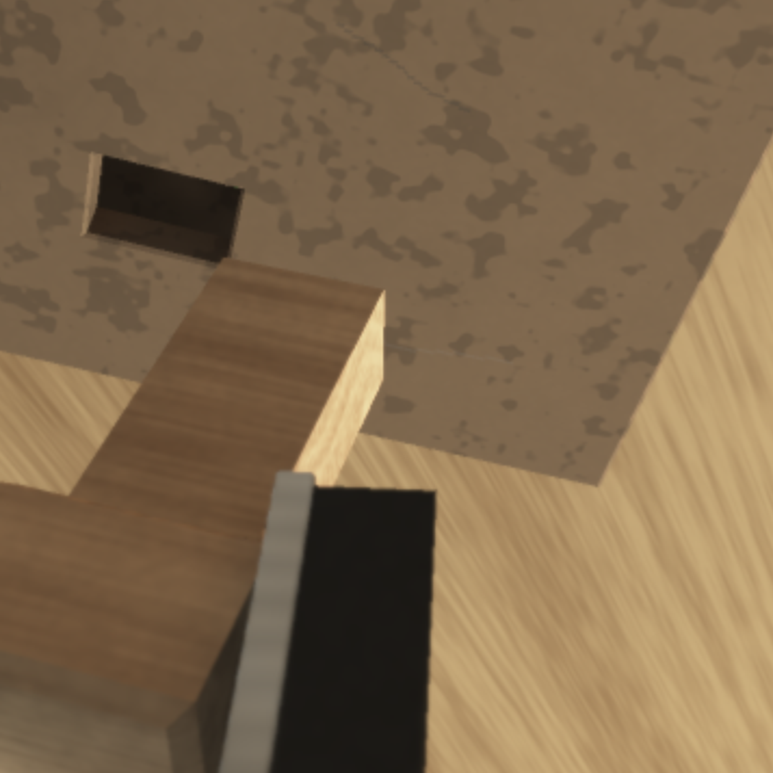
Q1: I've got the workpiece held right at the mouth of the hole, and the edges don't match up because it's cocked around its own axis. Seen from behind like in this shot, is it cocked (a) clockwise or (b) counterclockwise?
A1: b
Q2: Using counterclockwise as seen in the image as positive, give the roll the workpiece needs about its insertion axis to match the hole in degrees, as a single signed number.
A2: -13
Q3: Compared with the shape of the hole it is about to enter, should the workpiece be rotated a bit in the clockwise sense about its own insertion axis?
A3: Yes
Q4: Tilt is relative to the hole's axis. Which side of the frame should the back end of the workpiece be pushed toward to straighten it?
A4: Right
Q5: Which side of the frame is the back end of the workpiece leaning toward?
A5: Left
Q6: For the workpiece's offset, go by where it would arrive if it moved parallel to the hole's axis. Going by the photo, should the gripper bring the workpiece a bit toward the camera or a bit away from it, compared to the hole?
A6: A bit away from the camera, 9.0 mm.
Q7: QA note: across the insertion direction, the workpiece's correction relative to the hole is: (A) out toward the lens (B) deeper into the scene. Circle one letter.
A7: B
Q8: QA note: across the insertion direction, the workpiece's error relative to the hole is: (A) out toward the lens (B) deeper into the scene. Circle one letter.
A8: A
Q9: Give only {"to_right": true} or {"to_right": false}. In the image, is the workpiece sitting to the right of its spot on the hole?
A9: {"to_right": true}
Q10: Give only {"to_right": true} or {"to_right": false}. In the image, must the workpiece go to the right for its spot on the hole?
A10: {"to_right": false}
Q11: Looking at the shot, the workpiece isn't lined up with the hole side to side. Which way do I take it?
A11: Left
